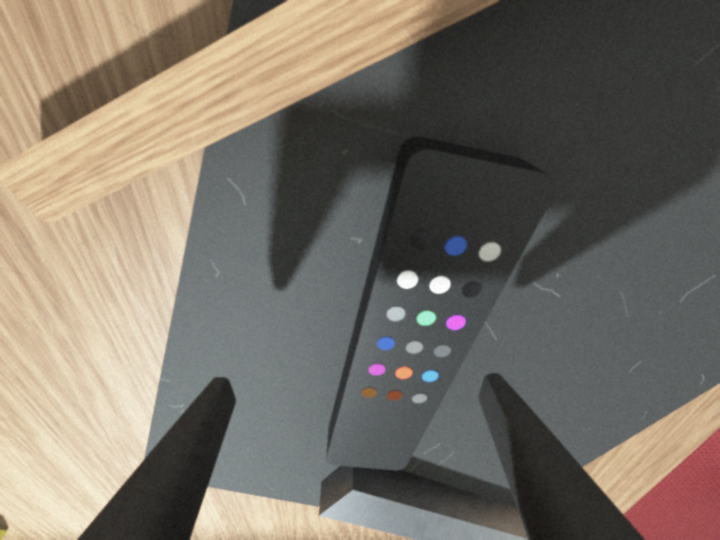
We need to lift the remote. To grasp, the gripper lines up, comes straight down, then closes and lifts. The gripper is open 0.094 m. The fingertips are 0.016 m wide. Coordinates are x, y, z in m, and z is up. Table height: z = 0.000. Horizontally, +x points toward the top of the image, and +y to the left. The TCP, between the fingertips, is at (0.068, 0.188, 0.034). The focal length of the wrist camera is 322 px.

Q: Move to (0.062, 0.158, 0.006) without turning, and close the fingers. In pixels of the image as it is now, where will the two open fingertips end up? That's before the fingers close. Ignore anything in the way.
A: (319, 345) and (522, 343)

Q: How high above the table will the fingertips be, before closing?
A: 0.006 m

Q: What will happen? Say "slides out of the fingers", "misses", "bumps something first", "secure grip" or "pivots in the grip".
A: secure grip

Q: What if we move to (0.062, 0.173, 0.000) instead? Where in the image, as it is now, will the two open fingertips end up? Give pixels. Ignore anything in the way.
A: (288, 336) and (485, 334)

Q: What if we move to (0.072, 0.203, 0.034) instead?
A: (188, 384) and (443, 380)

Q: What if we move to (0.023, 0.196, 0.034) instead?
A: (235, 453) and (442, 449)
